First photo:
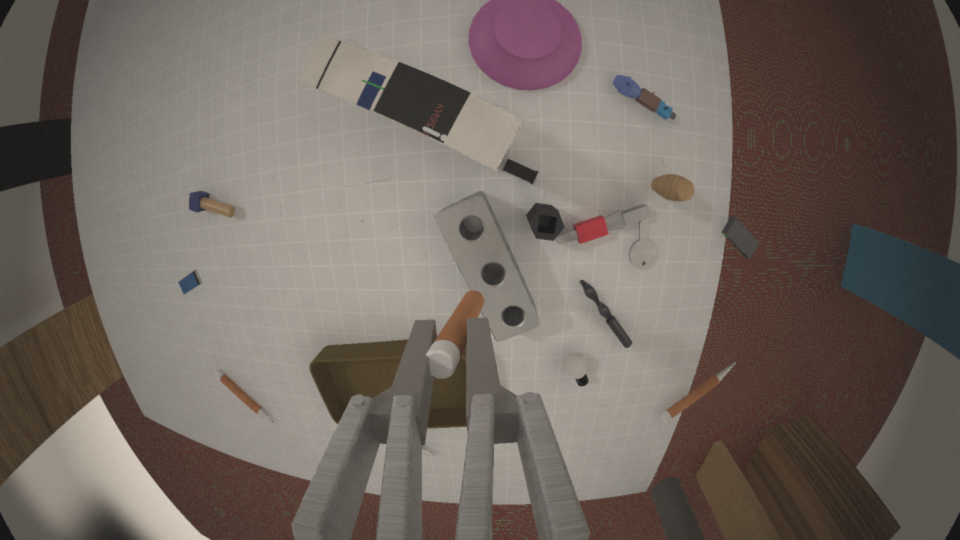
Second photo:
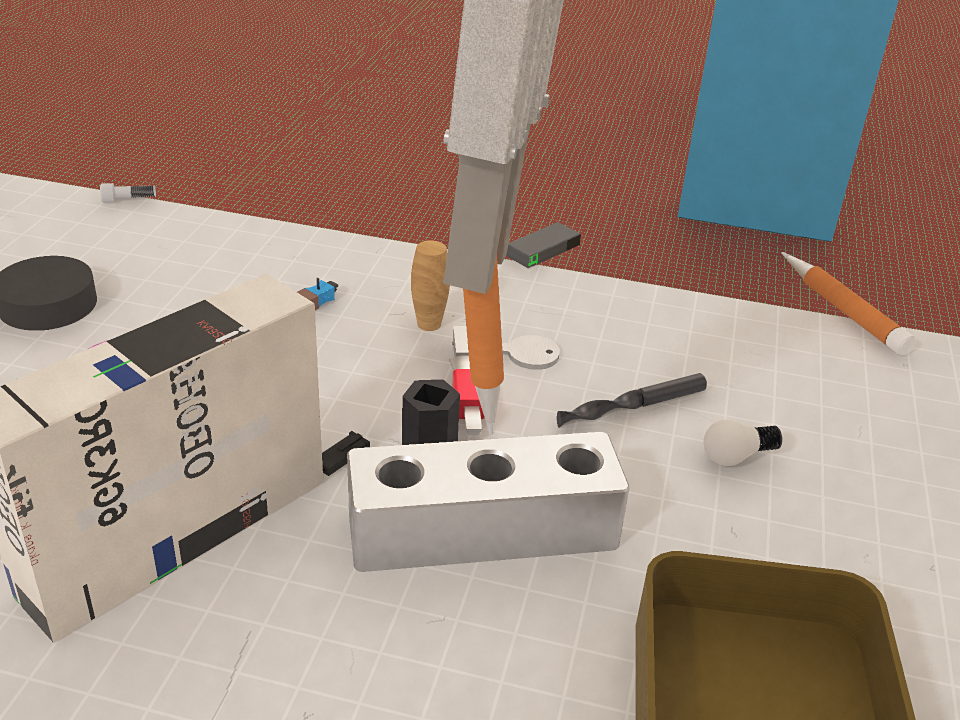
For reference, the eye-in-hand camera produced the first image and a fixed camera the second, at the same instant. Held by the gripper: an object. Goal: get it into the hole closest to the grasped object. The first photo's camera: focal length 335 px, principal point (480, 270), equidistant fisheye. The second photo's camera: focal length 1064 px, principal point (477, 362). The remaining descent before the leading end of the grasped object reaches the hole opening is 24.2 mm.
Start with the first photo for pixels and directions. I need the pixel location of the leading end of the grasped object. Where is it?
(480, 287)
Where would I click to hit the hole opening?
(493, 275)
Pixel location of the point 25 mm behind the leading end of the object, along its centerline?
(474, 298)
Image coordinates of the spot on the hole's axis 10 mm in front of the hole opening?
(492, 279)
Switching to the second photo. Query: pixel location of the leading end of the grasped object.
(491, 433)
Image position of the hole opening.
(491, 465)
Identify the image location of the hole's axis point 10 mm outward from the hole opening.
(492, 447)
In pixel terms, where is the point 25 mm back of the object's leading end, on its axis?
(488, 387)
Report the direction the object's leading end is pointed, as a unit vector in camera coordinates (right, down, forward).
[0.06, 0.77, 0.64]
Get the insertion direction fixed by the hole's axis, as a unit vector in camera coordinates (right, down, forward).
[-0.05, 0.81, 0.58]
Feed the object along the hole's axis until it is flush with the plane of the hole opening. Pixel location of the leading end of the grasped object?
(488, 477)
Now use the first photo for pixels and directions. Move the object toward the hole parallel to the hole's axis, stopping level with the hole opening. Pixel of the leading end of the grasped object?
(482, 275)
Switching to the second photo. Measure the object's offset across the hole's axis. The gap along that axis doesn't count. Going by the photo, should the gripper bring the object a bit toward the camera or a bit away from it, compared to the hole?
A bit away from the camera, 8 mm.
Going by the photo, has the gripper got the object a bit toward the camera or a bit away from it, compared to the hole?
A bit toward the camera, 8 mm.
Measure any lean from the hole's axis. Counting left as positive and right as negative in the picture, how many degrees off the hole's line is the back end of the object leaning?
6°
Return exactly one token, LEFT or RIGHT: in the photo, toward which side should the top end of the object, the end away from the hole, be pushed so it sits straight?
RIGHT
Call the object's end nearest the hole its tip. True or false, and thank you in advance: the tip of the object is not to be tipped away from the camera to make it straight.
True
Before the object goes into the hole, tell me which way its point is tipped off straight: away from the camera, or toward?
Away
